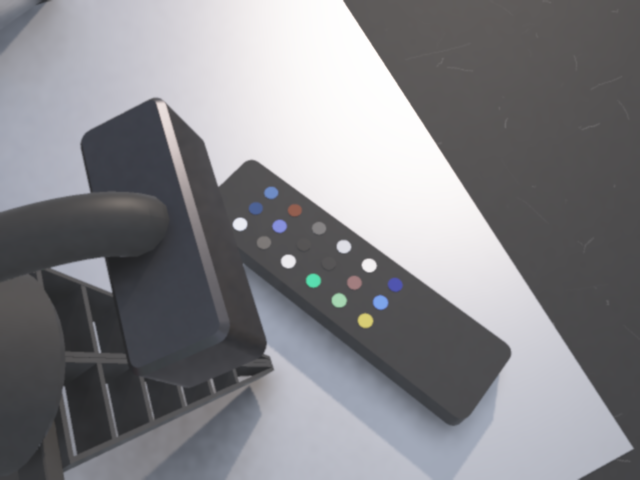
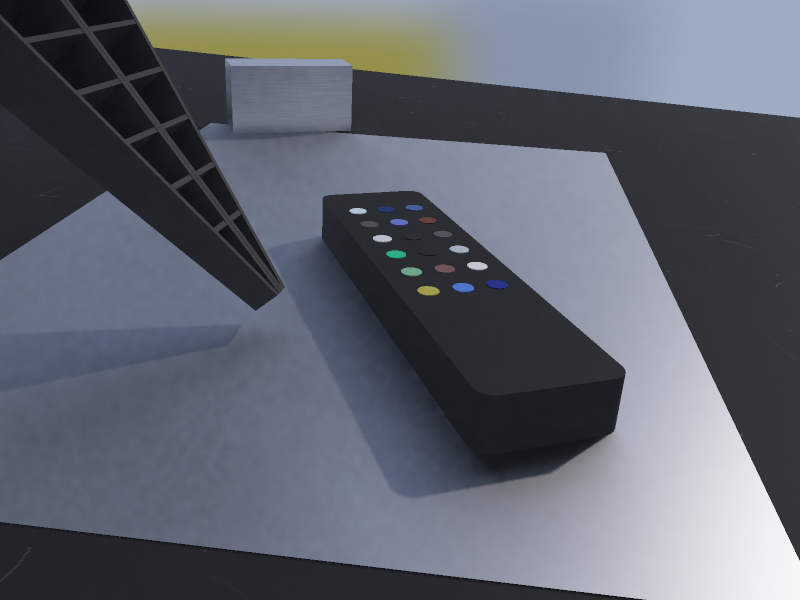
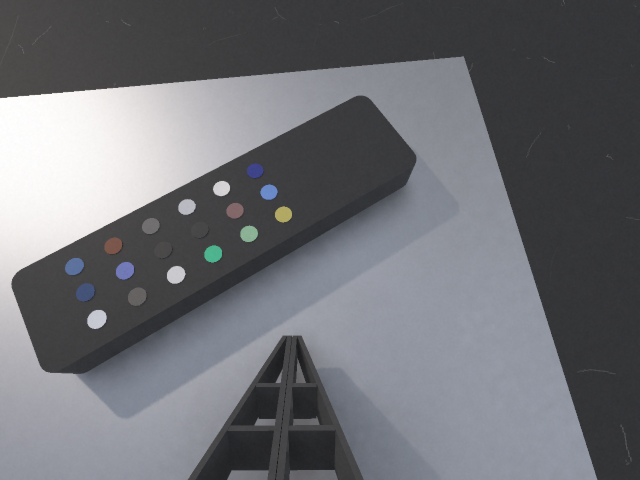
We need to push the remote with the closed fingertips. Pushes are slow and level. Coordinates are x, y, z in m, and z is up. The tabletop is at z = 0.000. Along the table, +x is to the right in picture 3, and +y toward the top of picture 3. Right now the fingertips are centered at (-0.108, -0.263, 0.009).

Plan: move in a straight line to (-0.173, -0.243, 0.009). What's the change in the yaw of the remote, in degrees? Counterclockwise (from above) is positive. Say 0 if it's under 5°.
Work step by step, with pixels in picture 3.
The push goes from (292, 346) to (131, 294).
In picture 3, it goes mostly left.
The center of mass is at (231, 223).
The push's line passes below the center of mass.
Pushing left, below the center of mass, turns it clockwise.
Answer: -12

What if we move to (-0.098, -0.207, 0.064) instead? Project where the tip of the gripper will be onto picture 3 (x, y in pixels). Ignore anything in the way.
(319, 138)

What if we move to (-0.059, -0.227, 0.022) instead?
(420, 245)
